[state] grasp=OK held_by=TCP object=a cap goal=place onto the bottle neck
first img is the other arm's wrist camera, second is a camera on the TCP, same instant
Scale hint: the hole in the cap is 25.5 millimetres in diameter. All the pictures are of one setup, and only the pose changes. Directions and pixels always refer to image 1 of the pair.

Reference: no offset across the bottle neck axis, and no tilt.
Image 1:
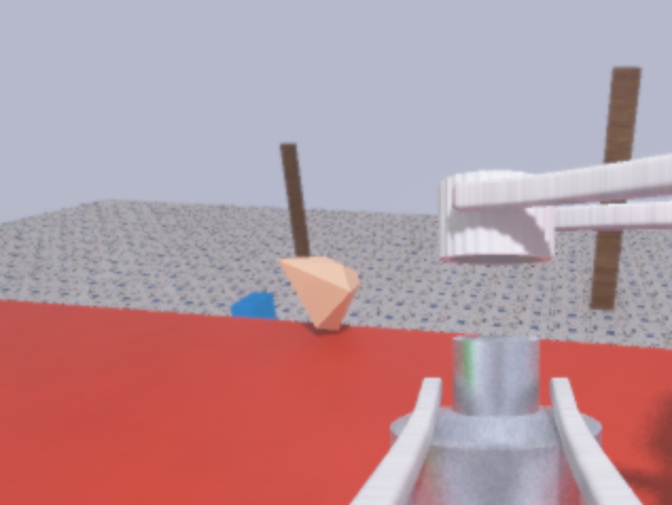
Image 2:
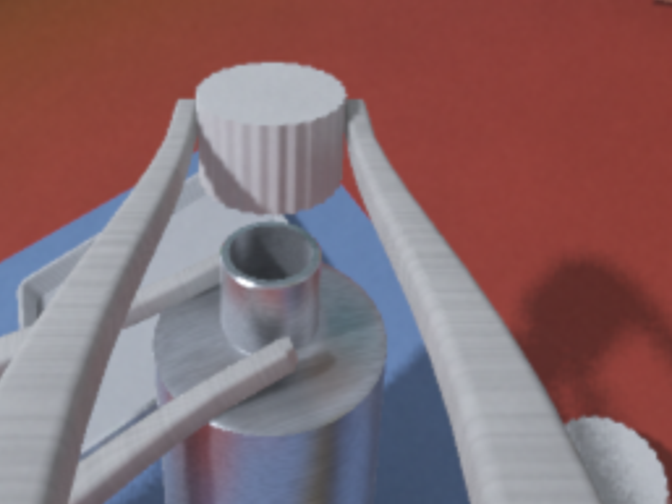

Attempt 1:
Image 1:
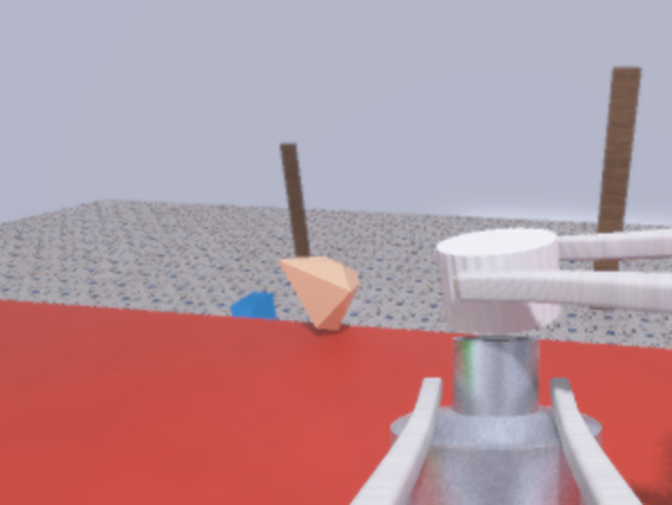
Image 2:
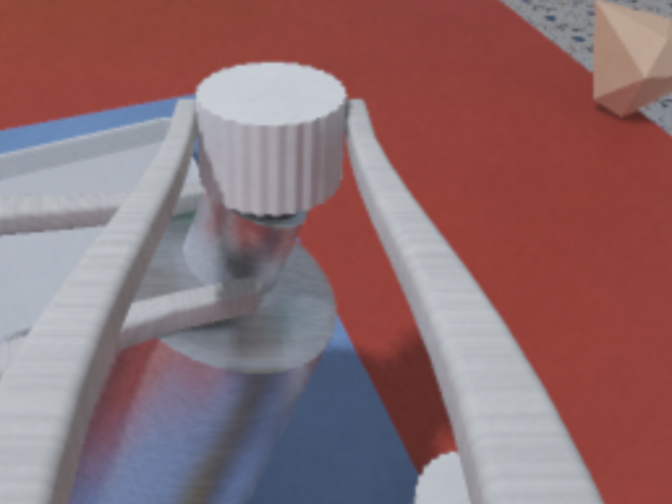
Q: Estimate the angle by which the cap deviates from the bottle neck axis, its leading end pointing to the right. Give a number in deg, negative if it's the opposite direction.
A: +5
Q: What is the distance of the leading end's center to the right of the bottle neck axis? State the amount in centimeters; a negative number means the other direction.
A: +0.19
